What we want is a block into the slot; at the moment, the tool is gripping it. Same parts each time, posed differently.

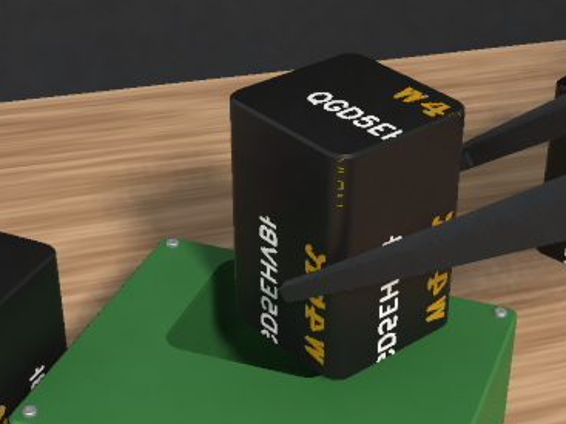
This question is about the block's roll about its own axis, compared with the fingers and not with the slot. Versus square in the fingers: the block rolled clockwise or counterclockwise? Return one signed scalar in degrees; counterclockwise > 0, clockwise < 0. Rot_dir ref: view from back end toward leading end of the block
-22
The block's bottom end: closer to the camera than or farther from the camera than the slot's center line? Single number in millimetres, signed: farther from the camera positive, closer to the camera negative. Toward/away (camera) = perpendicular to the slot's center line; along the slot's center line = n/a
-1.9
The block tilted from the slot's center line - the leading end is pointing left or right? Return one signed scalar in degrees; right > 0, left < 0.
0
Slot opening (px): [271, 314]
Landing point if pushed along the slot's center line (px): [341, 319]

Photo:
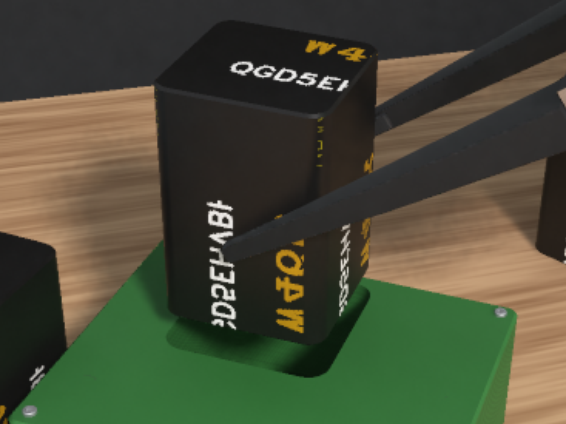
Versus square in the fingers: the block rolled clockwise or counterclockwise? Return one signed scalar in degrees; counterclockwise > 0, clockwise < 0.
0
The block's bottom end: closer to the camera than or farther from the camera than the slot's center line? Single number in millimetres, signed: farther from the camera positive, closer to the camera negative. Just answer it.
0.0
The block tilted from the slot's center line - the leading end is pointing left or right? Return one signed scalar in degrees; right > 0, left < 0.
0
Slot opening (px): [271, 314]
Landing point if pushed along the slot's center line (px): [271, 314]

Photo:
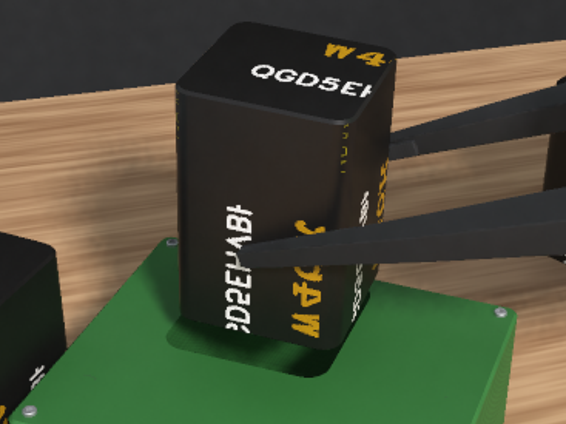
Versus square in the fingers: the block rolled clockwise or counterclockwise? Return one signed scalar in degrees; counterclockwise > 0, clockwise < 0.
2
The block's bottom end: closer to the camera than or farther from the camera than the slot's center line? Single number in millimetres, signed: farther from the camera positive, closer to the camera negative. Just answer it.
-2.9
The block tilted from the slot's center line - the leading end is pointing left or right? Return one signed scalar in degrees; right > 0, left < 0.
-2
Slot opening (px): [271, 314]
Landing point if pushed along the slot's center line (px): [282, 320]

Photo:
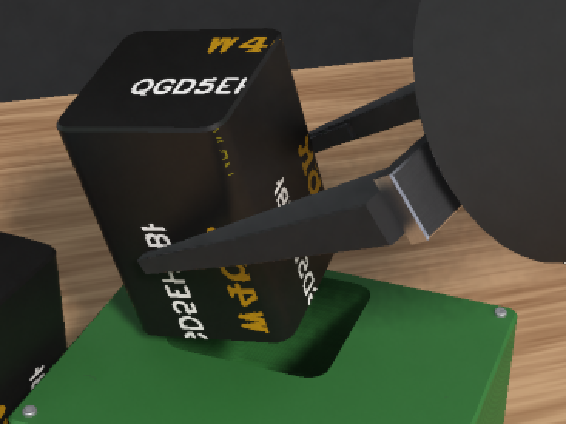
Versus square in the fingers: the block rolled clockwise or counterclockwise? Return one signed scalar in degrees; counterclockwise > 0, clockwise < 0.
17
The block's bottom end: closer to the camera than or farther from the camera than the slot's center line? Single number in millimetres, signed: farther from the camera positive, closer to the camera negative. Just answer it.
-1.5
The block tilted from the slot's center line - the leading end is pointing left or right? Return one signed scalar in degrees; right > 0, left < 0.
14
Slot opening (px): [271, 314]
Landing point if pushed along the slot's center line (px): [243, 318]

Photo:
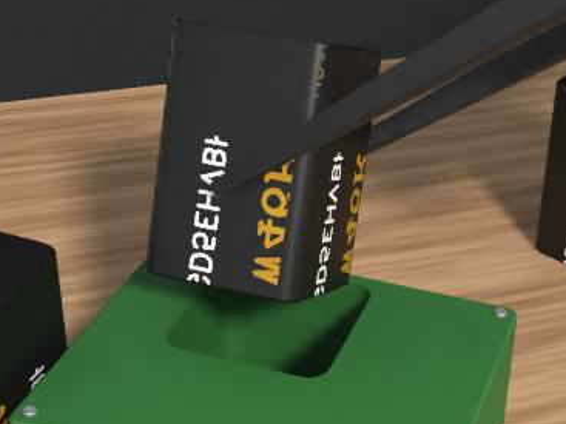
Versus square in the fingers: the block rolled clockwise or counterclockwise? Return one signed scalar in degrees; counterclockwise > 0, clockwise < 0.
-1
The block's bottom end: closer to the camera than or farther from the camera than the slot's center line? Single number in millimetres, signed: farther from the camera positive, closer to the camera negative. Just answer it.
2.8
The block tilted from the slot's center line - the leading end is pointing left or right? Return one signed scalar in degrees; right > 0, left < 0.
-8
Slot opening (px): [271, 314]
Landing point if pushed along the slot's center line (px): [250, 310]

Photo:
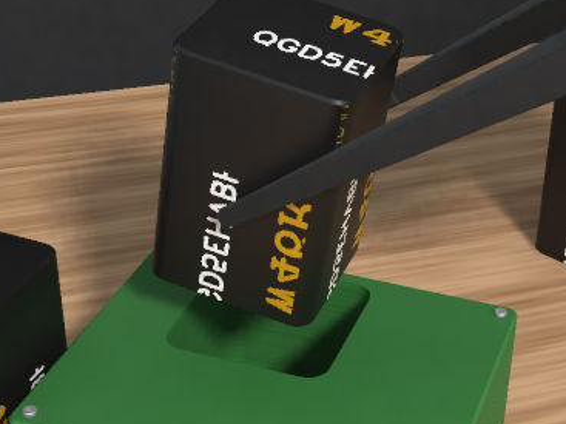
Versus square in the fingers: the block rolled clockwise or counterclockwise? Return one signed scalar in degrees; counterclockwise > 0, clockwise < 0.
1
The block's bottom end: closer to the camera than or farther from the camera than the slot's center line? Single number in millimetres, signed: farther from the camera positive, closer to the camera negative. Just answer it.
-3.5
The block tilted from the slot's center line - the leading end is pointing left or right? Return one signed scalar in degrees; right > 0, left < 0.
-8
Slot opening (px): [271, 314]
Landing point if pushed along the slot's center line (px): [259, 321]

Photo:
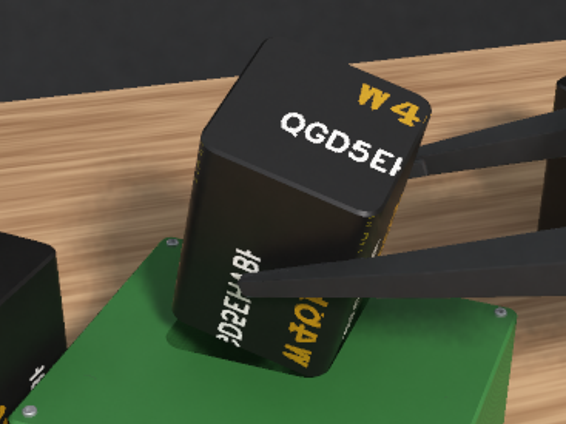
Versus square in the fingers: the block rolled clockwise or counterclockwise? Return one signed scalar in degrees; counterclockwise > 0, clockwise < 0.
2
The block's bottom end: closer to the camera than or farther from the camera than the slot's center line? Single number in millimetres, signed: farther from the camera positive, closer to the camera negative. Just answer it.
-3.2
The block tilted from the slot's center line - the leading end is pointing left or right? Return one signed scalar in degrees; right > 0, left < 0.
-9
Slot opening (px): [271, 314]
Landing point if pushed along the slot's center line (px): [275, 320]

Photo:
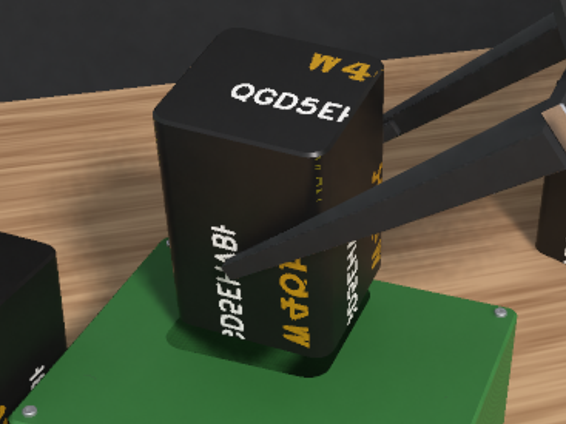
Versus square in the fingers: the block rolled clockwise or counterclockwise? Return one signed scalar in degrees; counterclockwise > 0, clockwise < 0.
0
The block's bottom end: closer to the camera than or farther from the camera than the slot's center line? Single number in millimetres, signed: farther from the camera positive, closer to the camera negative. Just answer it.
0.6
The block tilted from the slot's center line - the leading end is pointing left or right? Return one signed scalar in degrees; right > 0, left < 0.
2
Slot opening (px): [271, 314]
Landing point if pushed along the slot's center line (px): [282, 313]
